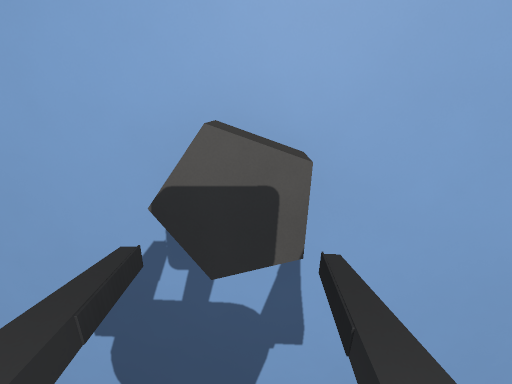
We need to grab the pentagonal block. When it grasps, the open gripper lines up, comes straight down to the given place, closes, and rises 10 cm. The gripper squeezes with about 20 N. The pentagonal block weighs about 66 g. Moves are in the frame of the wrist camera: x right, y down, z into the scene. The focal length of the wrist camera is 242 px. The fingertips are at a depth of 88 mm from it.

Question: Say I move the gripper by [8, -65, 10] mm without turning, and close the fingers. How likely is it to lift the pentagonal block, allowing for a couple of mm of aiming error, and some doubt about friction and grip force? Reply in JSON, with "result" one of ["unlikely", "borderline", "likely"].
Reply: {"result": "unlikely"}

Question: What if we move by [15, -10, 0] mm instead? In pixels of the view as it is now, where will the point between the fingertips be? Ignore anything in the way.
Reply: [270, 231]
